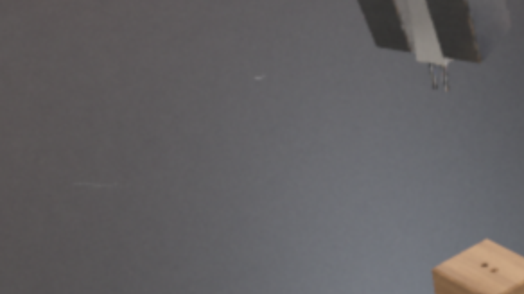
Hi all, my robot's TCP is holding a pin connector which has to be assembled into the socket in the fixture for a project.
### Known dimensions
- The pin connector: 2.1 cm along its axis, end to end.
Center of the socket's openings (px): x=489, y=267
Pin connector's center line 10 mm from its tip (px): x=433, y=37
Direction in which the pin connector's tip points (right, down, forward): [0.08, 0.85, 0.51]
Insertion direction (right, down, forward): [0.06, 0.86, 0.50]
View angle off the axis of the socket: 58 degrees
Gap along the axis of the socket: 24 mm
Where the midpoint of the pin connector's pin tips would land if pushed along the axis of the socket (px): x=454, y=203
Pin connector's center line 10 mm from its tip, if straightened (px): x=434, y=37

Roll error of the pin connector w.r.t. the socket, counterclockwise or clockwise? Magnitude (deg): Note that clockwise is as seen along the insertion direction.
Unclear from this view: somewhere between 5 degrees clockwise and 34 degrees counterclockwise. A closer look or another angle would help.

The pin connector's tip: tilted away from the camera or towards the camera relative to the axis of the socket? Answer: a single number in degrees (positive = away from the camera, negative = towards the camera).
1

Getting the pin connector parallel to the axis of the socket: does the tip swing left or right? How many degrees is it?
Left, 1 degree

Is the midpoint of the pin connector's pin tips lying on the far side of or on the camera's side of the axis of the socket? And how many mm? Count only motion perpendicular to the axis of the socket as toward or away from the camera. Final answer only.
Far side, 24 mm

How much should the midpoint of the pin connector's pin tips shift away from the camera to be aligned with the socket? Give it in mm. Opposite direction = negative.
-24
